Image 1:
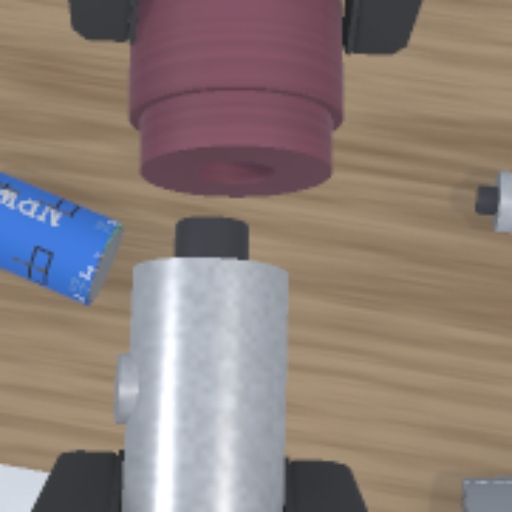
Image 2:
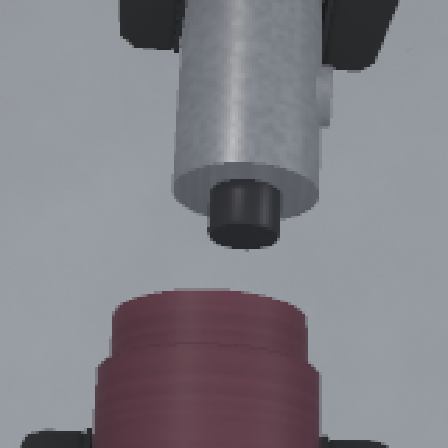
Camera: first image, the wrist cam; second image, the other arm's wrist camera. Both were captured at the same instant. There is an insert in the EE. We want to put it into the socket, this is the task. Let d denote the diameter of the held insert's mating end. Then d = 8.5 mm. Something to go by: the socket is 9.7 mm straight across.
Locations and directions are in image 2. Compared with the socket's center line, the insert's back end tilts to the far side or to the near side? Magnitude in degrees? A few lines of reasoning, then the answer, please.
Tip at (243, 237)
30 mm back along its center line: (252, 16)
If it were straight, that would be at (246, 12)
The difference has a component of 4.1 px to the far side
At about 3.78 px/mm, that's 4.1 / 3.78 = 1.1 mm
Its back end leans asin(1.1 / 30) = 2° that way, so its tip points to the near side
Answer: far side, 2°
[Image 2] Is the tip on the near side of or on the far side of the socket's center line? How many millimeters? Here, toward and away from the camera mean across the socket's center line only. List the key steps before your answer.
Image 2: tip at (243, 237), socket at (209, 319)
Image 1: tip at (212, 223), socket at (235, 173)
Let g be the gap along the axis, d the offset away from image 2's camera, and s the offset to the right in image 2
s ≈ 3.8 mm
In image 2 it looks 9.7 mm out along the axis: 0.96 g - 0.29 d = 9.7
In image 1 it looks 5.8 mm out along the axis: 0.96 g + 0.26 d - 0.04 s = 5.8
Solving: g = 8.0 mm, d = -6.8 mm
Answer: near side, 6.8 mm
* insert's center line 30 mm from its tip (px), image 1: (202, 494)
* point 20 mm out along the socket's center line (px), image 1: (235, 339)
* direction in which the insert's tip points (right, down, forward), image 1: [0.04, -0.96, 0.28]
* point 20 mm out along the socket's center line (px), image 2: (213, 164)
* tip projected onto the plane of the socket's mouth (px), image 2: (242, 303)
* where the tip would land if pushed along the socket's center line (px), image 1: (212, 155)
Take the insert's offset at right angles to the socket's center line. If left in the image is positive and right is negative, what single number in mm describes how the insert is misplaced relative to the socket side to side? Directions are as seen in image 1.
+2.7 mm
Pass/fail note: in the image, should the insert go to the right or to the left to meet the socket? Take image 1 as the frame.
To the right
